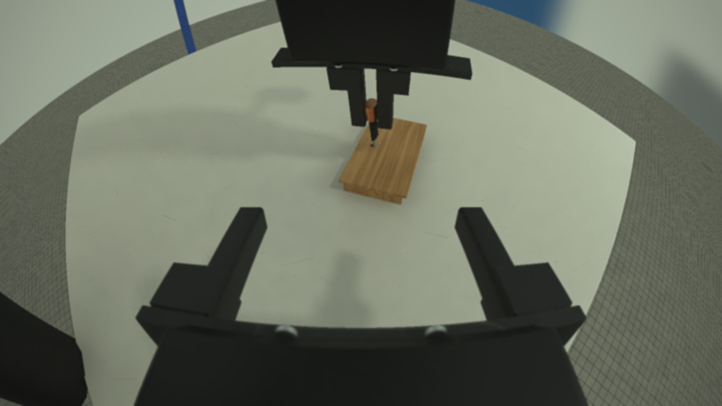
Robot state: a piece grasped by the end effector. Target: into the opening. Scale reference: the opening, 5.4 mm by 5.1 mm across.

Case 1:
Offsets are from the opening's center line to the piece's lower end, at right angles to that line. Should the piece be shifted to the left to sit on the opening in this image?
Yes
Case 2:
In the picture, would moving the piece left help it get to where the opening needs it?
Yes
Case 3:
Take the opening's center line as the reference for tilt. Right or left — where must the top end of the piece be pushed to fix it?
It must be pushed to the right.
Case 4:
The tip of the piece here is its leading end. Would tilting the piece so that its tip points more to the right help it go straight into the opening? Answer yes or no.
no
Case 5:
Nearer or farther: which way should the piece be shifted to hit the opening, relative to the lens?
Farther
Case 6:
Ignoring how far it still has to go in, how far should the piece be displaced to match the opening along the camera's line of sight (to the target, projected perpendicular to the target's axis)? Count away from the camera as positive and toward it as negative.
+2.2 mm
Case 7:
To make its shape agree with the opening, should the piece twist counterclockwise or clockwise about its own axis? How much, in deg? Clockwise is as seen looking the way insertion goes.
Hard to tell from this view: probably between 23° clockwise and 54° counterclockwise. I'd look again from closer, or from another side.
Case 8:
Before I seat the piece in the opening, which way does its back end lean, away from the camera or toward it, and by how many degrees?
Toward the camera, by 18 degrees.
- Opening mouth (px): (372, 145)
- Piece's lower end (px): (376, 145)
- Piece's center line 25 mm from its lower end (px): (374, 129)
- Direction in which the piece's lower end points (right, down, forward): [0.11, 0.37, 0.92]
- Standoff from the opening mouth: 1.4 mm
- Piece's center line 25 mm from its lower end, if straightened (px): (377, 123)
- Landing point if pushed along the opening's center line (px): (376, 147)
